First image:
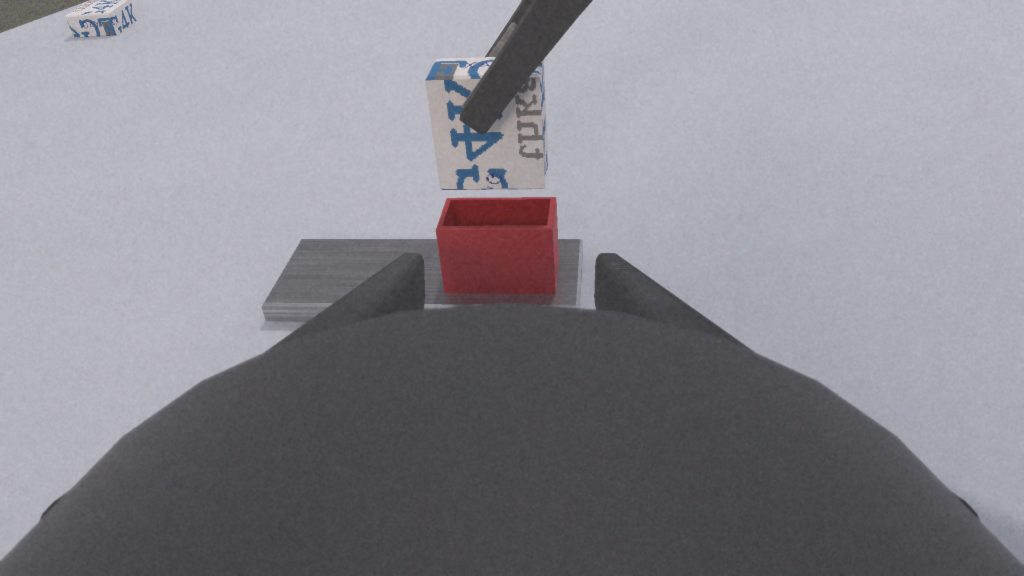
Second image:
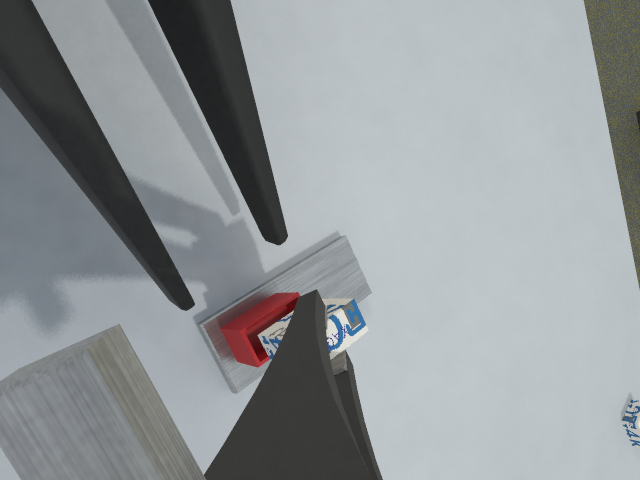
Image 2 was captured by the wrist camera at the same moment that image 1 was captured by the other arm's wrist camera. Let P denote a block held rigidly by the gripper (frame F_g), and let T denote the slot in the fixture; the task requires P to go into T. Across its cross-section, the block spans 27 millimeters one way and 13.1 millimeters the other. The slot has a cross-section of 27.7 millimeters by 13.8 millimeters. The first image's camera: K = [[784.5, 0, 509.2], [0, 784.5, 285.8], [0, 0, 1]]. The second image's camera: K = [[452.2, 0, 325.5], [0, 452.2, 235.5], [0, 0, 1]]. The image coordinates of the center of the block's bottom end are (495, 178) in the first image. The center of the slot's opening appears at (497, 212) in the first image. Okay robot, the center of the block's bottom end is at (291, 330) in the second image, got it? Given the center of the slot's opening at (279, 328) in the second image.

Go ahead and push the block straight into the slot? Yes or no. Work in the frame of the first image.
Yes. It's lined up and straight, so guide it straight in.
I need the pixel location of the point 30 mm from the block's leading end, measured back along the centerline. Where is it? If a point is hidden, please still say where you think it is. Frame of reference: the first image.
(485, 66)
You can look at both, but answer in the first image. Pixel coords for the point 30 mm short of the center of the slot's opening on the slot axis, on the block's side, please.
(487, 106)
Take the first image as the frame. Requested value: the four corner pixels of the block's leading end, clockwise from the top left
(451, 169), (545, 167), (542, 189), (443, 190)
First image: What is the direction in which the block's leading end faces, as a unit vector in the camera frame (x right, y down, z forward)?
[0.07, 0.81, 0.58]
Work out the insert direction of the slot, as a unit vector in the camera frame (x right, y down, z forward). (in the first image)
[0.07, 0.81, 0.58]
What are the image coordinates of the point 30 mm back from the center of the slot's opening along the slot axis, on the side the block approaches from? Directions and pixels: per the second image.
(319, 332)
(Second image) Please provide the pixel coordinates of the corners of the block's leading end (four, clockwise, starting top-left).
(259, 335), (309, 301), (320, 326), (272, 362)
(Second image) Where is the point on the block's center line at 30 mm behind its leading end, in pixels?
(335, 335)
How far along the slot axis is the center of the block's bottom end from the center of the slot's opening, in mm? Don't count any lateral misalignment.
10.0 mm
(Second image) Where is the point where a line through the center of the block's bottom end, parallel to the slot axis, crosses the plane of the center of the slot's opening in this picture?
(279, 329)
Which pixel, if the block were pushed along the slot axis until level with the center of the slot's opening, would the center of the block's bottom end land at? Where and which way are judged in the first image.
(498, 211)
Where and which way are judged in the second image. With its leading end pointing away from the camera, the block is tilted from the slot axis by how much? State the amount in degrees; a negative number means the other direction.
0
